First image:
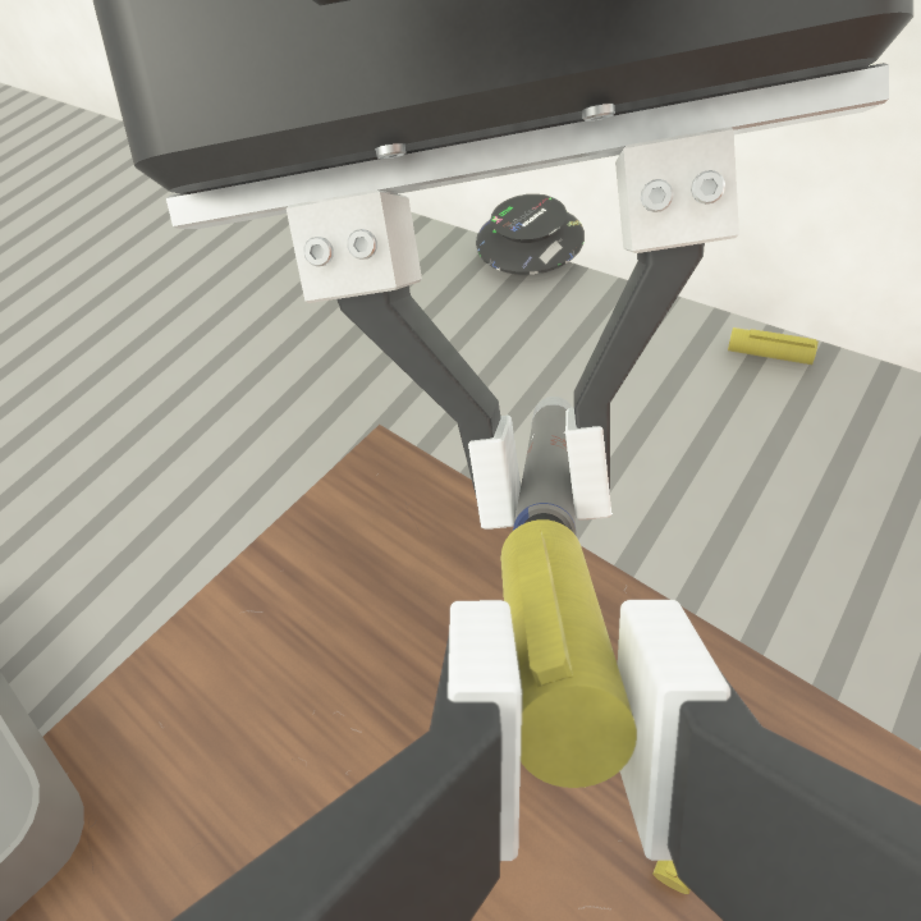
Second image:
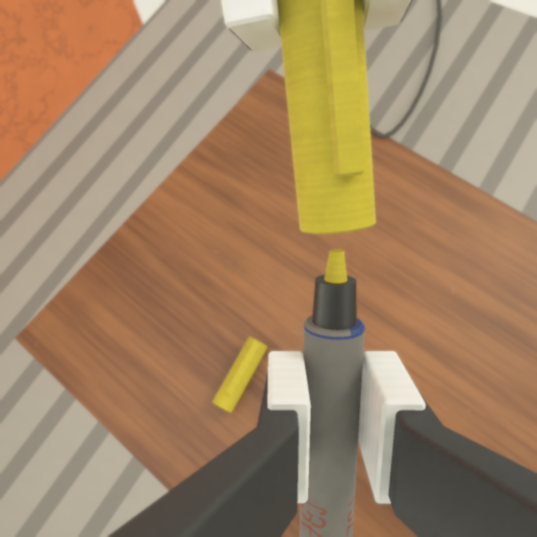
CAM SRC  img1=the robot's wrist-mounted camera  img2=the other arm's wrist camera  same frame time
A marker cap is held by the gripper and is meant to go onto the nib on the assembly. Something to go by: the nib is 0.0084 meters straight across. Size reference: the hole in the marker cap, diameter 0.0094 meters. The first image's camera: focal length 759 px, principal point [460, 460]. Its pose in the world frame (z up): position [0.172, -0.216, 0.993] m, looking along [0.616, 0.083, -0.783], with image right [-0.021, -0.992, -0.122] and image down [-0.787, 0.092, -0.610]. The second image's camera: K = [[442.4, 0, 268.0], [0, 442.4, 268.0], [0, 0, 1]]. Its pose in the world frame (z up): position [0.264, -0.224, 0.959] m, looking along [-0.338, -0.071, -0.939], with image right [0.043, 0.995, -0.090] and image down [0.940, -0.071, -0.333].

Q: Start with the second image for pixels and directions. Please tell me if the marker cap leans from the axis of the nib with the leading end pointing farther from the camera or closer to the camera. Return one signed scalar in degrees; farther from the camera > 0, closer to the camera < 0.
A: -1

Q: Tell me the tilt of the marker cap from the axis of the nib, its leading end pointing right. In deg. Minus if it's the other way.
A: +7

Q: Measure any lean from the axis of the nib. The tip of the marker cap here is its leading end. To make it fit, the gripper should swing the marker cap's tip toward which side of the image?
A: Left

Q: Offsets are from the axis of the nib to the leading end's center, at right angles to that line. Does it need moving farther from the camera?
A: Yes.
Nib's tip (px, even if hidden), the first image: [541, 567]
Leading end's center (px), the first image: [541, 556]
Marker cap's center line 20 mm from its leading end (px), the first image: [553, 623]
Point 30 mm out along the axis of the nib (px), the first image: [533, 670]
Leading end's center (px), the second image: [337, 226]
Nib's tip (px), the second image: [336, 250]
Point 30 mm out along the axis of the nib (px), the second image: [343, 72]
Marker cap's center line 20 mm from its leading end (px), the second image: [327, 102]
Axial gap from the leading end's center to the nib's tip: 5.1 mm
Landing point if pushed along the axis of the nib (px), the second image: [336, 256]
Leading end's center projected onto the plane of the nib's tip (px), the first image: [542, 543]
